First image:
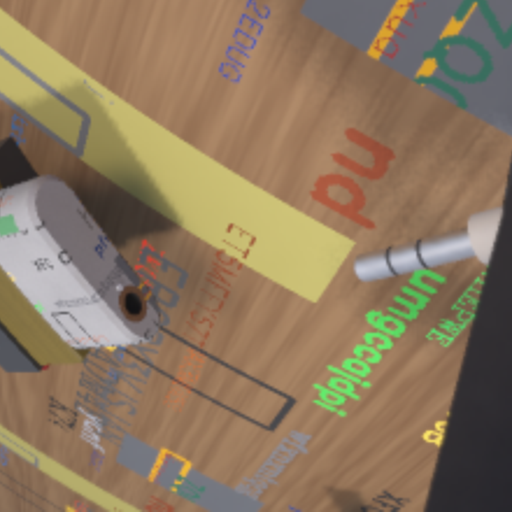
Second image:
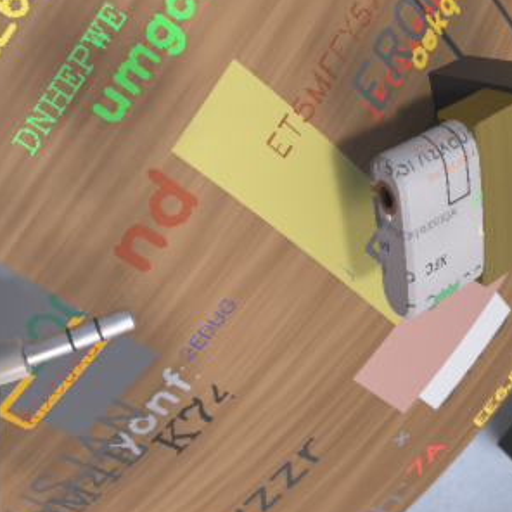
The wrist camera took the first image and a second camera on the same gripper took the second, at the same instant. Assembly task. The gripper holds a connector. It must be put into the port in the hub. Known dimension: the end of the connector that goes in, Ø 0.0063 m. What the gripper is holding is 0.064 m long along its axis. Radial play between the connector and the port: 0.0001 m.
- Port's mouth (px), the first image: (133, 303)
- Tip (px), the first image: (359, 269)
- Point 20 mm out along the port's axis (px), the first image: (180, 296)
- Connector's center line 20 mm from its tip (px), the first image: (438, 250)
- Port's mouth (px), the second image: (386, 197)
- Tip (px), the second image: (133, 315)
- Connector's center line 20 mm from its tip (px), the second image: (60, 343)
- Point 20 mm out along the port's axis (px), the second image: (330, 225)
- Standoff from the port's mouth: 79.5 mm
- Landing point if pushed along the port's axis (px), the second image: (391, 200)
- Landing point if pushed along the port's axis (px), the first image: (129, 310)
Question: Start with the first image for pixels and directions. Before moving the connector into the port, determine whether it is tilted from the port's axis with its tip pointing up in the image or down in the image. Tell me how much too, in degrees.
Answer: 0.5° down
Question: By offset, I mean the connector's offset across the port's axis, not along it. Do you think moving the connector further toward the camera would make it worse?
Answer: Yes
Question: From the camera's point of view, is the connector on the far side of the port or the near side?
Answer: The near side
